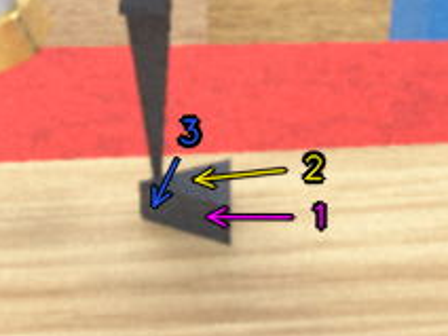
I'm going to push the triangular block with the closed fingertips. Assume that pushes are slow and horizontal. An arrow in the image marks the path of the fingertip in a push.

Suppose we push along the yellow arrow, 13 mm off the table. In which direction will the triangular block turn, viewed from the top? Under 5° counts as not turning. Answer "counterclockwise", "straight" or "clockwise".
counterclockwise
